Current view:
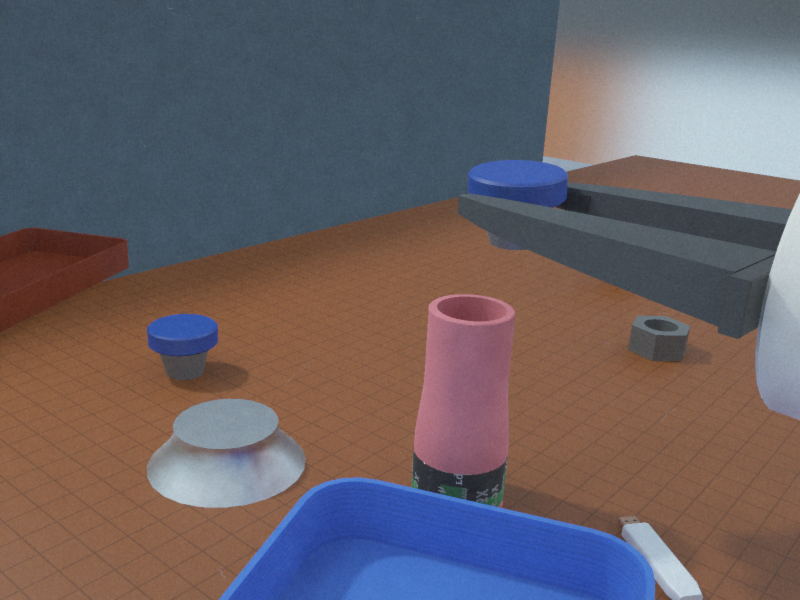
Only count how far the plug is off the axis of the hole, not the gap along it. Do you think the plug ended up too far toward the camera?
No

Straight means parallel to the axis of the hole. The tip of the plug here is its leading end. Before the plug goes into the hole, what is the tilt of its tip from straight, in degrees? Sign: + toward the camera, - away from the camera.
-4°

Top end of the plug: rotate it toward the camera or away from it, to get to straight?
Away

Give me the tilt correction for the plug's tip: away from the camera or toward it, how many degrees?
Toward the camera, 4°

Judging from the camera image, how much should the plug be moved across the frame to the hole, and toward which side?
14.0 mm toward the left

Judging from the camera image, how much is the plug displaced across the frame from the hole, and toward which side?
14.0 mm toward the right

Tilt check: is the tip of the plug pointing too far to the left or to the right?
right

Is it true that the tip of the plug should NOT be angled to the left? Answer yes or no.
no
